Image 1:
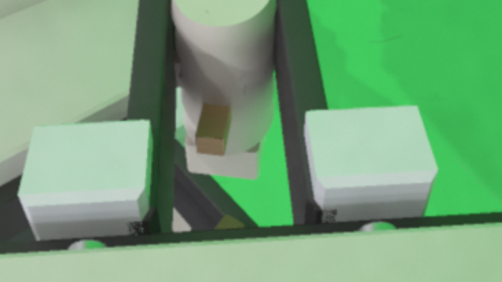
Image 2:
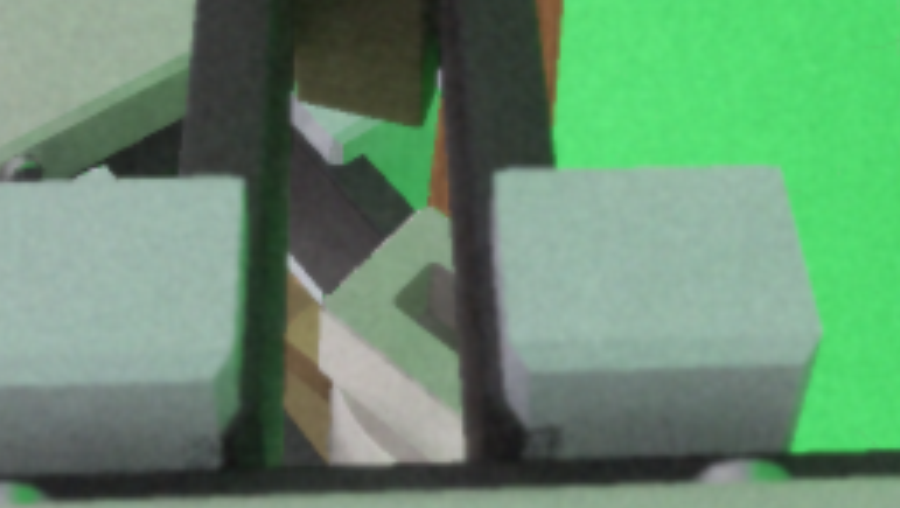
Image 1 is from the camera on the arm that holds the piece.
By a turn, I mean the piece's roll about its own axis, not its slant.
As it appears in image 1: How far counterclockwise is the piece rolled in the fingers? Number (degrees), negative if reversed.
-12
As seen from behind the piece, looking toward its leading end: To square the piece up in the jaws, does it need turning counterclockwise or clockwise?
Counterclockwise
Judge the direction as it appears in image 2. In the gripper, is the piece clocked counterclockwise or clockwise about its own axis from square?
Counterclockwise
